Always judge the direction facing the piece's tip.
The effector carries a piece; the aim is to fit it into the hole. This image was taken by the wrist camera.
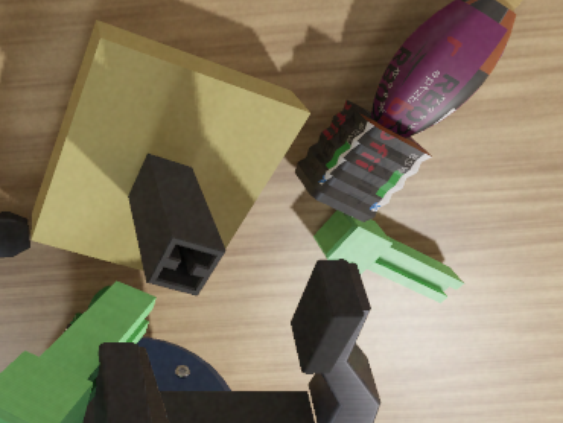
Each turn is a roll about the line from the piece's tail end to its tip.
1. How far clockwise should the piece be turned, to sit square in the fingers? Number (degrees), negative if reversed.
9

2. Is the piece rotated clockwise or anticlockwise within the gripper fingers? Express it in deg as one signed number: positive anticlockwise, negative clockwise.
9
